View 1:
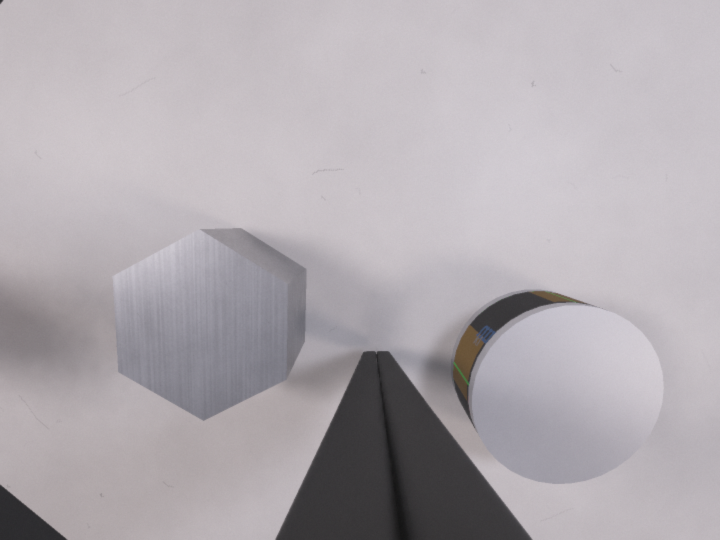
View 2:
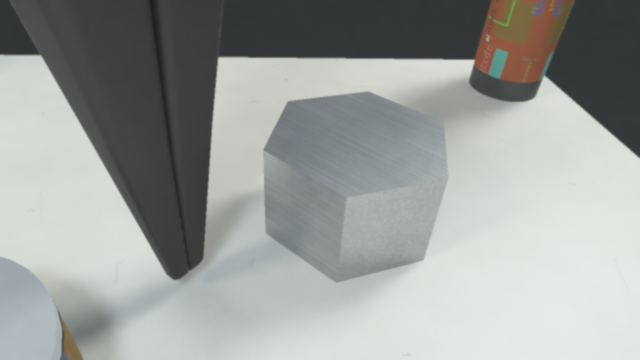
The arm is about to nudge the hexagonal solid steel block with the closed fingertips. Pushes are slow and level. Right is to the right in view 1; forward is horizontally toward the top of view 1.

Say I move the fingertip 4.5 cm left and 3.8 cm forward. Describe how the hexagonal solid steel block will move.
It slides, and turns counterclockwise by about 20° (seen from above).

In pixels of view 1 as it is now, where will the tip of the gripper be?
(288, 283)

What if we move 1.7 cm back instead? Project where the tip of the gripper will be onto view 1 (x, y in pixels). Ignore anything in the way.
(376, 385)

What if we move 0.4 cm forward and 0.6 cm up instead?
(376, 353)

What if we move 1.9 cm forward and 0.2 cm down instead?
(376, 318)

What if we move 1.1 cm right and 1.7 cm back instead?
(396, 386)
